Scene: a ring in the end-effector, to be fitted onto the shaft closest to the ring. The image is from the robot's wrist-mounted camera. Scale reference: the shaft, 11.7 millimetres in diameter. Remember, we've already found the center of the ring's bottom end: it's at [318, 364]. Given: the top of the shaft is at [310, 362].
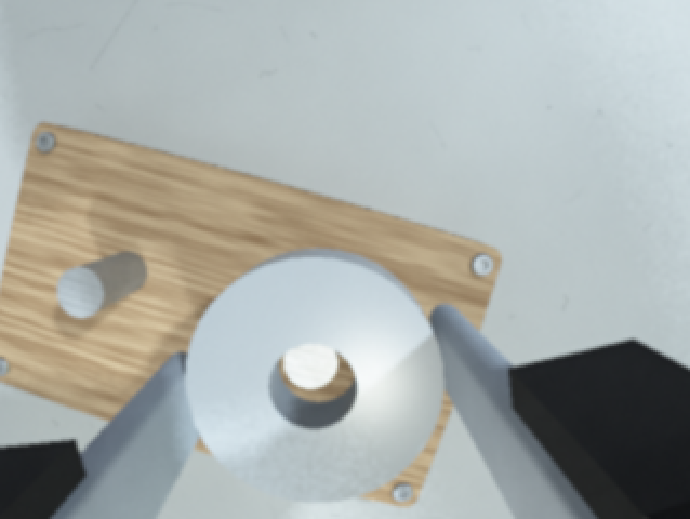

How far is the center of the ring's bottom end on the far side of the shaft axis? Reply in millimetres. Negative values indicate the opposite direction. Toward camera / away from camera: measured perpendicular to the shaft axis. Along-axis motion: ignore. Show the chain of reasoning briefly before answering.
Leading end at [318, 364], shaft at [310, 362]
Gap along the axis ≈ 2.2 mm
Pushed straight on, it lands at [318, 361]
Its miss has a component of 2.0 px towards the camera
Scale that way ≈ 4.39 px/mm
Offset = 2.0 / 4.39 = 0.5 mm
=> -0.5
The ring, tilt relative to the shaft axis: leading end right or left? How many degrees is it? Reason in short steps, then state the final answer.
Leading end at [318, 364]
10 mm back along its center line: [315, 378]
If it were straight, that would be at [317, 377]
The difference has a component of 1.9 px left
At about 4.99 px/mm, that's 1.9 / 4.99 = 0.4 mm
Its back end leans asin(0.4 / 10) = 2° that way, so its leading end points right
=> Right, 2 deg
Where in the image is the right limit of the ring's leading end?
[433, 374]
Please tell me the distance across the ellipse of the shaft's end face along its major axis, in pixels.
53 px
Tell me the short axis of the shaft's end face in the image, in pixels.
51 px
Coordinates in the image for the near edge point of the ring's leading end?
[328, 248]
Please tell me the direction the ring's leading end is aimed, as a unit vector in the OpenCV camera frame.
[0.12, -0.13, 0.98]
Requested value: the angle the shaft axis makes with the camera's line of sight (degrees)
16 deg
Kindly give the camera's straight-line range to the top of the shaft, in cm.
14.1 cm
